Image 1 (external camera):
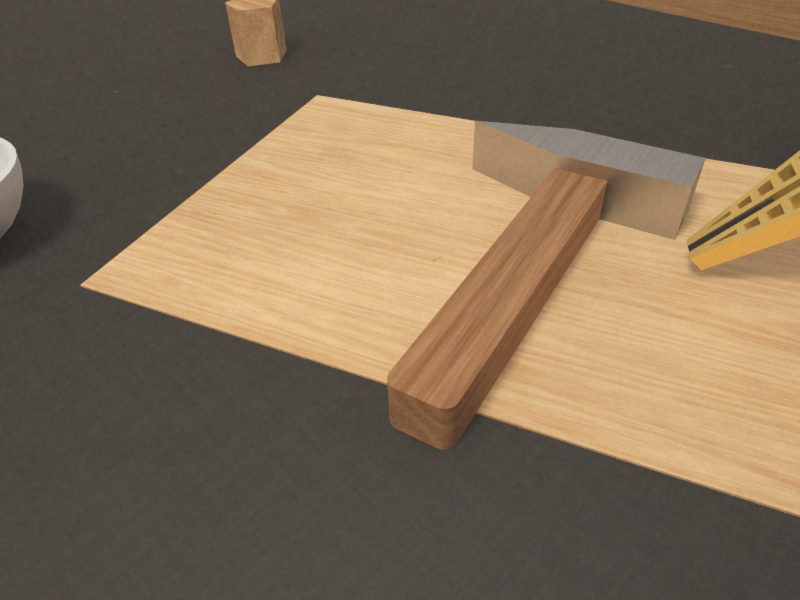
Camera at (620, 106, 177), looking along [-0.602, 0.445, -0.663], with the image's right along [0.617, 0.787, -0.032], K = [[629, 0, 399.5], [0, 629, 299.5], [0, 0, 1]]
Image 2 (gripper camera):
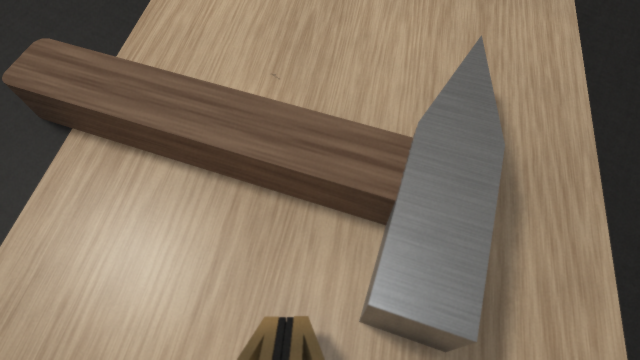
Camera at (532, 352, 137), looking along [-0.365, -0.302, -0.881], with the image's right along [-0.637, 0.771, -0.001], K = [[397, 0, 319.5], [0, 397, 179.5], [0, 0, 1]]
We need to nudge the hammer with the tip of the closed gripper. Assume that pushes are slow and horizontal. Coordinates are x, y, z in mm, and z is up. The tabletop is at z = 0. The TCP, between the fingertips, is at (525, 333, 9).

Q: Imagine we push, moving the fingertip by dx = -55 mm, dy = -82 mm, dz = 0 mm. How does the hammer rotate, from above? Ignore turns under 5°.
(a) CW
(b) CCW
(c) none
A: a
